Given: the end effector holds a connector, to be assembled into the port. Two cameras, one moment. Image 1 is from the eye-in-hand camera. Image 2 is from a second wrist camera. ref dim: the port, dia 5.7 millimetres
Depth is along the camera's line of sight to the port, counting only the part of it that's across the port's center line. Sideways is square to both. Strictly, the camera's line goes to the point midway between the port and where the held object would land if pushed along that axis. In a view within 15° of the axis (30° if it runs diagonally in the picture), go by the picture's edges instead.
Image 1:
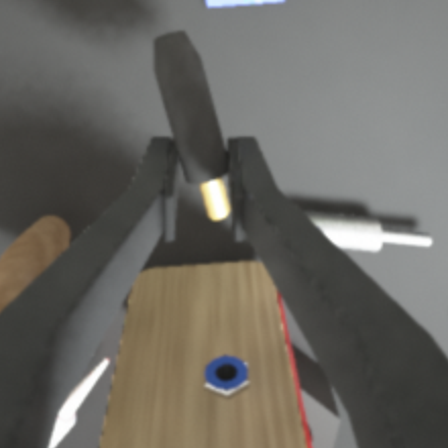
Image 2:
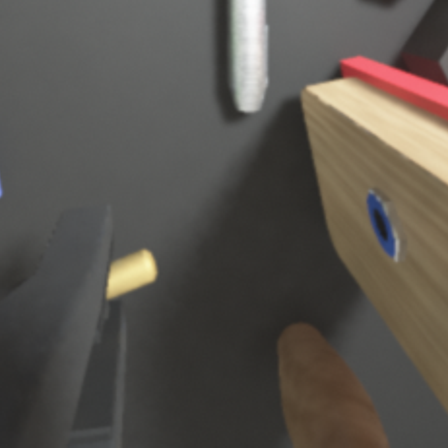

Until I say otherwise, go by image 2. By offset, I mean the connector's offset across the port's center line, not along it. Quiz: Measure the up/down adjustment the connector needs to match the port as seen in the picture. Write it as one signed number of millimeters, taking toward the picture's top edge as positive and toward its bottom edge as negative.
-1 mm
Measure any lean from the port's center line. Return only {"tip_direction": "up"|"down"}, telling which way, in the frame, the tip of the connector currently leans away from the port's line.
{"tip_direction": "up"}
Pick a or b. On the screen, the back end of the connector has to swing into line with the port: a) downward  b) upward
b
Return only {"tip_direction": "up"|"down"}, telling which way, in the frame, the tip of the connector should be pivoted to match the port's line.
{"tip_direction": "down"}
